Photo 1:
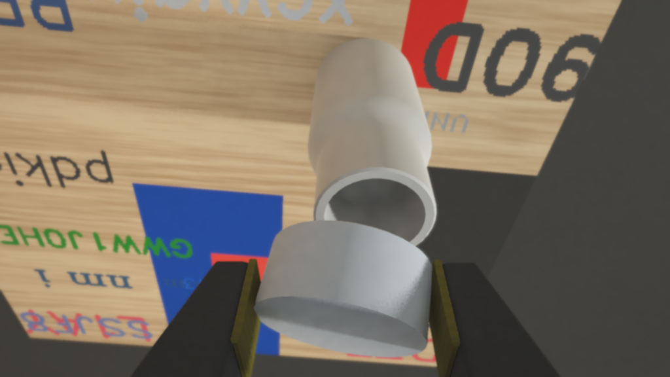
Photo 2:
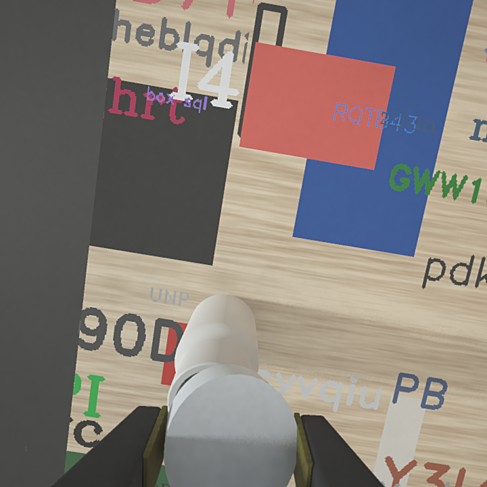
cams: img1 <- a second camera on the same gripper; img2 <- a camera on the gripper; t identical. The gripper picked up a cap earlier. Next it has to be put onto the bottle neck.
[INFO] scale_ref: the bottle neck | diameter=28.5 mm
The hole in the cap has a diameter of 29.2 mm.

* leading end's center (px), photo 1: x=351, y=260
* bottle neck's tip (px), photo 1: x=374, y=218
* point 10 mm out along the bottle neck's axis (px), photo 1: x=377, y=250
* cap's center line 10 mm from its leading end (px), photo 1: x=342, y=306
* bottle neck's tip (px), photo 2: x=210, y=404
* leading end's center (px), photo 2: x=225, y=424
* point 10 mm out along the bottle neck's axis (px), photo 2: x=206, y=424
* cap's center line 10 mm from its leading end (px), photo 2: x=230, y=438
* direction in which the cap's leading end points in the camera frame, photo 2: [-0.20, 0.17, 0.97]
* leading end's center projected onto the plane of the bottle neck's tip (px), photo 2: x=227, y=400
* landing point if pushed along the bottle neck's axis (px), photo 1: x=350, y=223
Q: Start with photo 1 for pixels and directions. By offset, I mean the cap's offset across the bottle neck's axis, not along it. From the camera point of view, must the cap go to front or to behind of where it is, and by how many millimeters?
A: To front, 1.1 mm
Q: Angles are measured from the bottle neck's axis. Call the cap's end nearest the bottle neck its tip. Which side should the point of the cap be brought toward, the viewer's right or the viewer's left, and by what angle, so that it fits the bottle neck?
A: The viewer's left, 11°
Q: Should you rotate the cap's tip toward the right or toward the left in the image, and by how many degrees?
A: Toward the left, 11°
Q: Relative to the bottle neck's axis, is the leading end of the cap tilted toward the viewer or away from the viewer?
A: toward
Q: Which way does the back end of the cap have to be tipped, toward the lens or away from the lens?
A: Toward the lens
